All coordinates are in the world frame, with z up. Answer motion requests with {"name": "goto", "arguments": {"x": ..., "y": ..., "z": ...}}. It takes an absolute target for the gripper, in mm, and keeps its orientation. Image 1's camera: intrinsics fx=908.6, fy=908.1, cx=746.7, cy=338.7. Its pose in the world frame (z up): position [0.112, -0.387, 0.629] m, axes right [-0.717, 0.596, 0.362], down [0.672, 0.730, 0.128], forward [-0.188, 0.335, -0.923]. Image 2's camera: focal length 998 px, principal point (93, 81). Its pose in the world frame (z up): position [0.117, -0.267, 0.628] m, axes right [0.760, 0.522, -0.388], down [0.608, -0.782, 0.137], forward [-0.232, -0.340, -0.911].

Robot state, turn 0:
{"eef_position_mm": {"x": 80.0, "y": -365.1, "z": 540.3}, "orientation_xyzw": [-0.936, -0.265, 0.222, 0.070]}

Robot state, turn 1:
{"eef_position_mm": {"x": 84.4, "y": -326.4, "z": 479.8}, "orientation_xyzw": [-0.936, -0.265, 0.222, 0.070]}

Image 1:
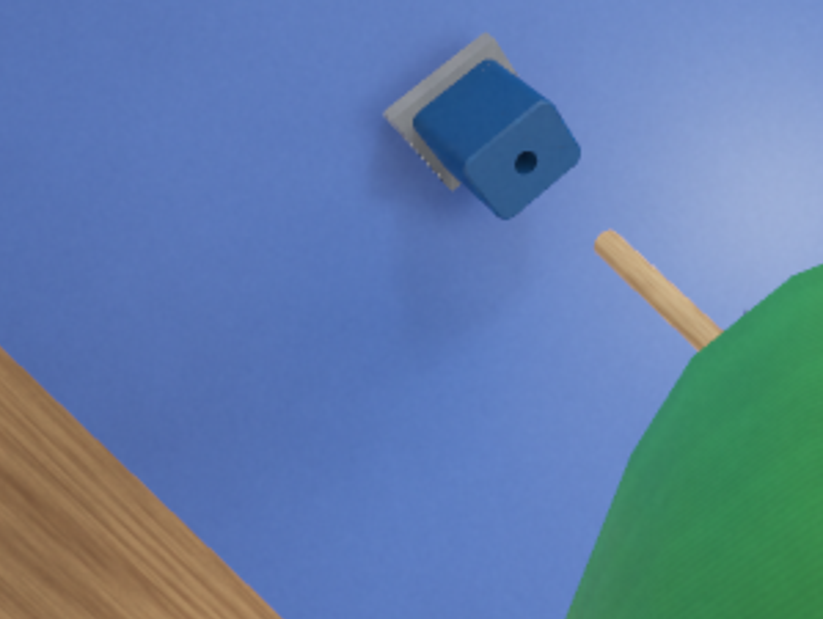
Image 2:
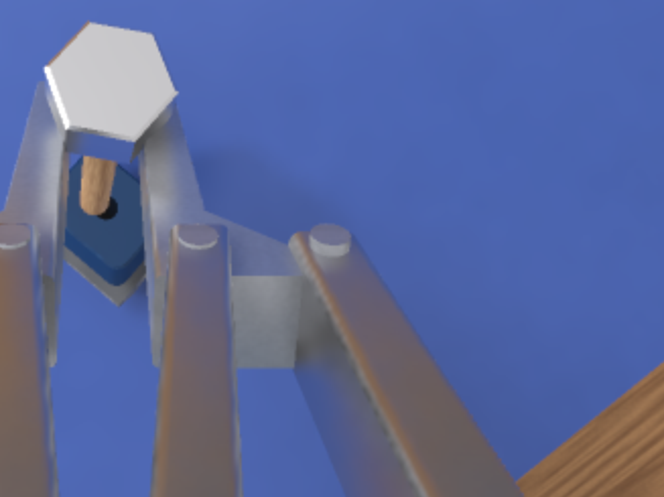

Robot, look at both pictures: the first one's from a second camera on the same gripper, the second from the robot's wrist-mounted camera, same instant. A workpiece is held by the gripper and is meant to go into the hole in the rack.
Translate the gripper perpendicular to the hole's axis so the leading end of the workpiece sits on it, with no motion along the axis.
{"name": "goto", "arguments": {"x": 80.3, "y": -319.4, "z": 474.8}}
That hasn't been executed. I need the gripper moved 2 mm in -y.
{"name": "goto", "arguments": {"x": 84.4, "y": -328.4, "z": 479.8}}
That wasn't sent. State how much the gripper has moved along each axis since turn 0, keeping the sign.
{"x": 4.4, "y": 38.7, "z": -60.5}
